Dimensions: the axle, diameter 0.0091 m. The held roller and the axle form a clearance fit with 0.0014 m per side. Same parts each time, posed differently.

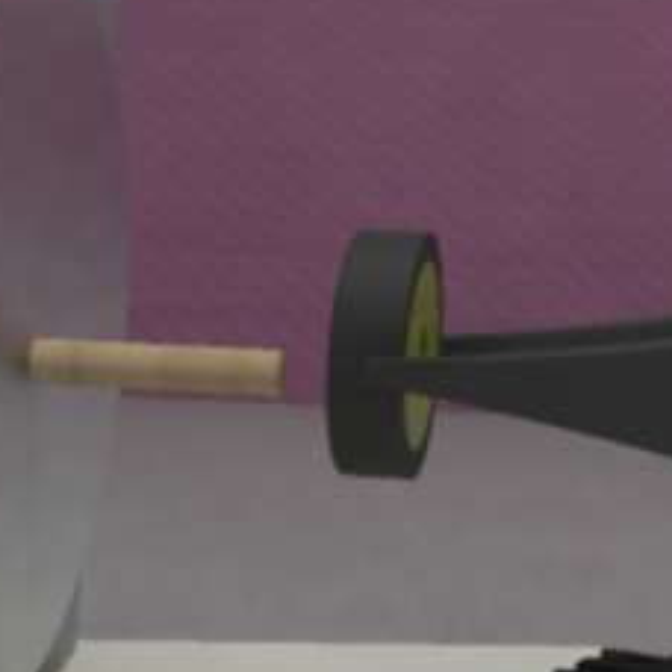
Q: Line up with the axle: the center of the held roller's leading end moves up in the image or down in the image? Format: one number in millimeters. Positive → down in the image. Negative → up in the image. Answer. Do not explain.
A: 5

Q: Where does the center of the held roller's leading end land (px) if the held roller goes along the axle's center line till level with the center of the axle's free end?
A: [283, 347]

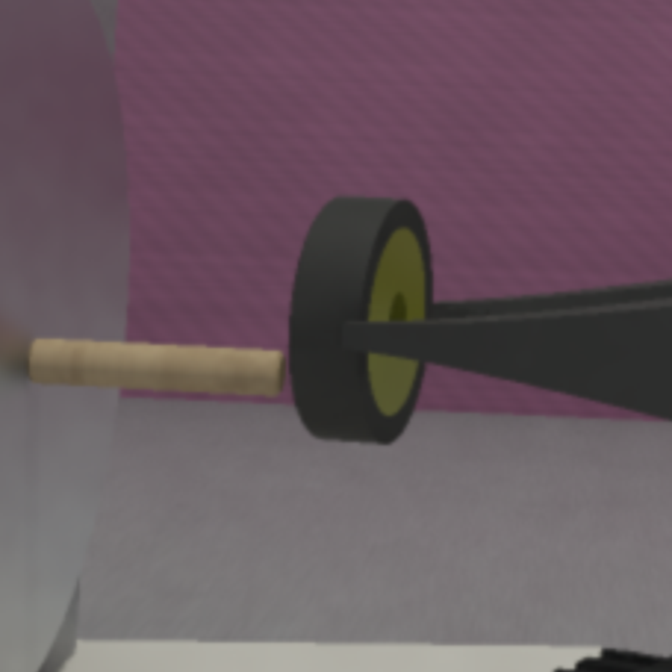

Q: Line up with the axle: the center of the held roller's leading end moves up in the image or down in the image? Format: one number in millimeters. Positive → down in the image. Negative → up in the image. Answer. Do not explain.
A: 12

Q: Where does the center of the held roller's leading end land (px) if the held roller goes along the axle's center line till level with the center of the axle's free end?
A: [289, 314]
